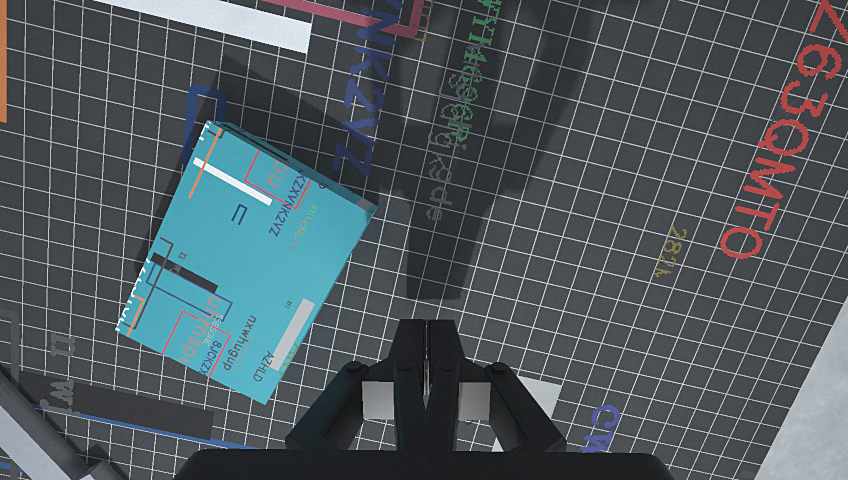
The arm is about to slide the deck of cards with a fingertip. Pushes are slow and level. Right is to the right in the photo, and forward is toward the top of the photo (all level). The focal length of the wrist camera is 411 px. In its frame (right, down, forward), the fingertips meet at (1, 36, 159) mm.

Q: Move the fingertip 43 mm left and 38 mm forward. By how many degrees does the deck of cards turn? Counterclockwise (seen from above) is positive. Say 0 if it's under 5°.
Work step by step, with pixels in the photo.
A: The push goes from (426, 333) to (310, 237).
In the photo, it goes mostly left.
The center of mass is at (248, 267). Projected to the push's height, it's at (243, 270).
The push's line passes above the center of mass.
Pushing left, above the center of mass, turns it counterclockwise.
Answer: 25

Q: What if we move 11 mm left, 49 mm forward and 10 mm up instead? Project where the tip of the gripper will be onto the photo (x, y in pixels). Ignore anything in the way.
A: (394, 212)

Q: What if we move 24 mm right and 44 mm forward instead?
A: (493, 222)
